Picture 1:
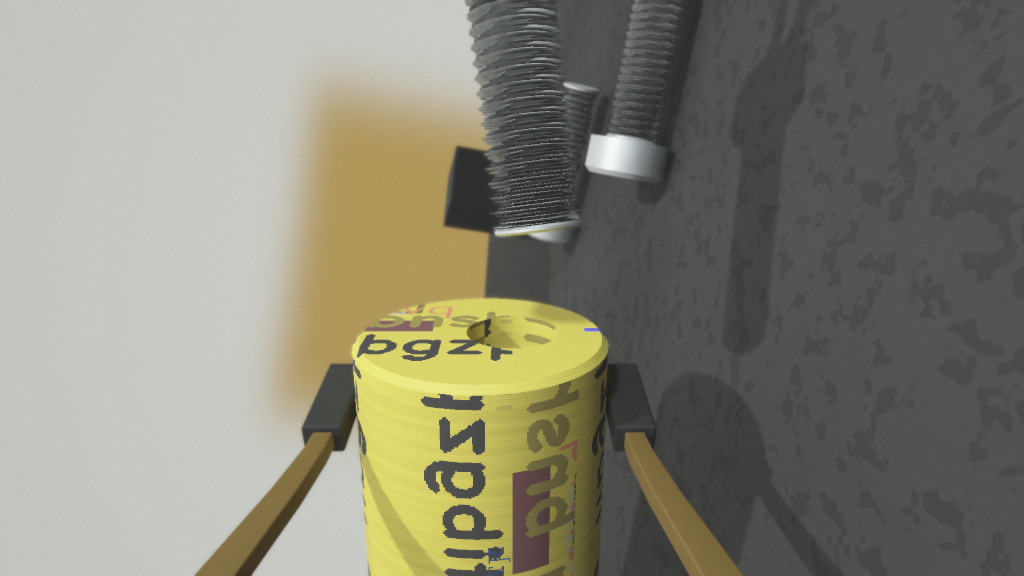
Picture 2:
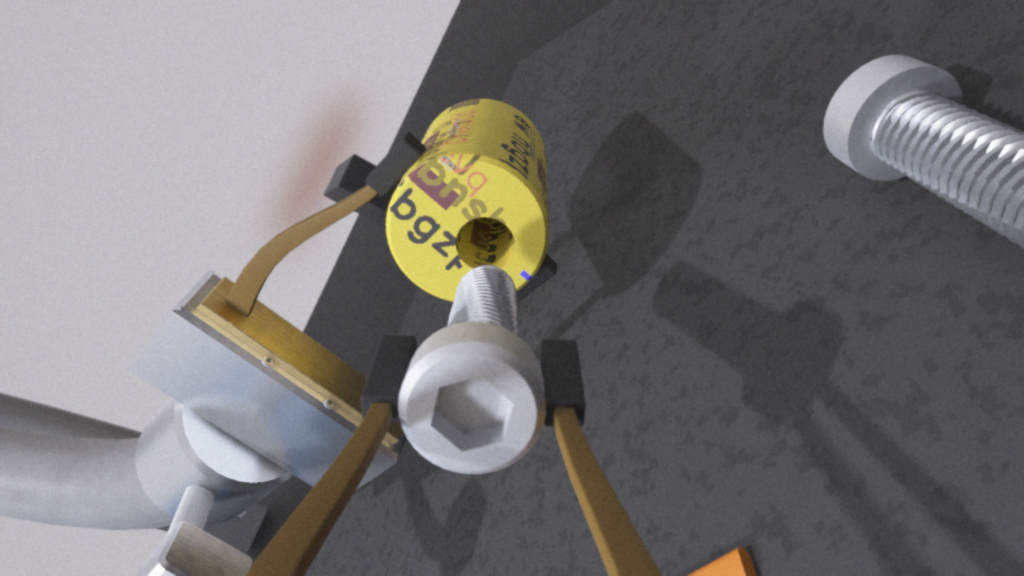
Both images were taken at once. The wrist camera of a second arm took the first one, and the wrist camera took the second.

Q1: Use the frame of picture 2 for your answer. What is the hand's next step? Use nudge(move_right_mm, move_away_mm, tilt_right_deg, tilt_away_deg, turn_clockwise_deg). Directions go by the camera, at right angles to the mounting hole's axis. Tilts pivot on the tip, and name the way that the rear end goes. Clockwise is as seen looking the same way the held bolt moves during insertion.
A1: nudge(-3.1, -5.7, 0, 12, 0)
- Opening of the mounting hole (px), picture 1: (512, 331)
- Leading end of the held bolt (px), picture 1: (538, 231)
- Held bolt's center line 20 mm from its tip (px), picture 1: (528, 138)
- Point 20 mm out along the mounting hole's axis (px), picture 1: (512, 247)
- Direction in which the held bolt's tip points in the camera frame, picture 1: [0.12, 0.99, 0.11]
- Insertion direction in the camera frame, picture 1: [0.00, 0.96, 0.28]
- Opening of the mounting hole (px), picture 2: (485, 244)
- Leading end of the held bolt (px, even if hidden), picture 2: (487, 293)
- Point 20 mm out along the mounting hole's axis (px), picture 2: (481, 270)
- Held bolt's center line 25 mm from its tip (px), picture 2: (483, 319)
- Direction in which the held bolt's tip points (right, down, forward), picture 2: [0.00, -0.30, 0.96]
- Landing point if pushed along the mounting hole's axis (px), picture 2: (491, 260)
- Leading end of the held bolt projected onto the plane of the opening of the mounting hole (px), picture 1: (537, 335)

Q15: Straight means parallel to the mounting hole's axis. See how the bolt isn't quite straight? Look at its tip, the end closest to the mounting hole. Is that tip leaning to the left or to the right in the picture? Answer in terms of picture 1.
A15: Right

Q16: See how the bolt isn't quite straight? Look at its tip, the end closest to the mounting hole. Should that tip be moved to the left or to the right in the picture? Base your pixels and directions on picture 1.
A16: Left
